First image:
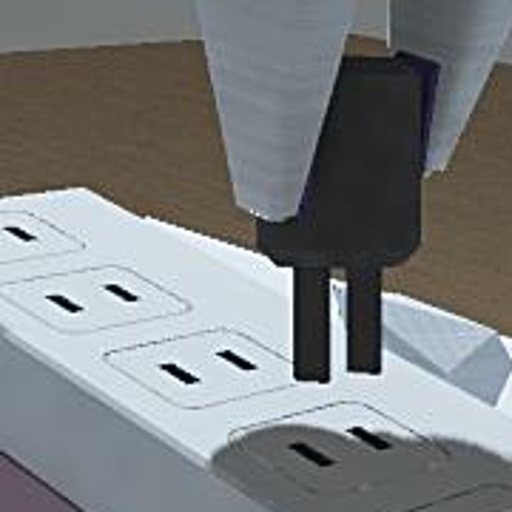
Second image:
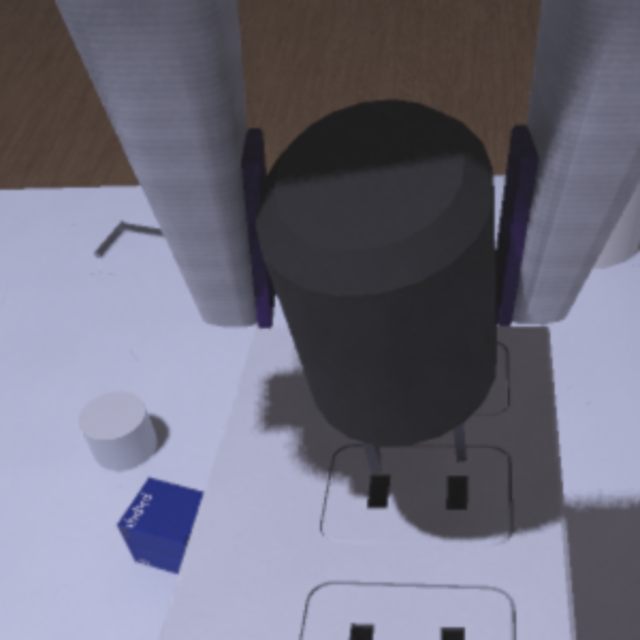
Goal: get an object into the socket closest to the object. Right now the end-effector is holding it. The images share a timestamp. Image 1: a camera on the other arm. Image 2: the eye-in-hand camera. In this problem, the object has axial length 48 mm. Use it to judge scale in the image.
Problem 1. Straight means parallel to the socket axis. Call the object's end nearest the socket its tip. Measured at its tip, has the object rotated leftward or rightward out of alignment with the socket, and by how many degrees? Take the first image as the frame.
Rightward, 10°
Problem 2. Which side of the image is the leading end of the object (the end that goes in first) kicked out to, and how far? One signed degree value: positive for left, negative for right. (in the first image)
-10°
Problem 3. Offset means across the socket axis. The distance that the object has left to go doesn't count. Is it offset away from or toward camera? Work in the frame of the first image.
Away
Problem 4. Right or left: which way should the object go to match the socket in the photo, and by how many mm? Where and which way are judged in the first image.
Right, 2.2 mm
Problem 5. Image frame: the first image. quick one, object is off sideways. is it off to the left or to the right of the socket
to the left
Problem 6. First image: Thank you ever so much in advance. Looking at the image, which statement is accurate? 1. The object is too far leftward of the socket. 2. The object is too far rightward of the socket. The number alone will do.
1
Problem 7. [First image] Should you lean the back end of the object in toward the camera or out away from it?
toward
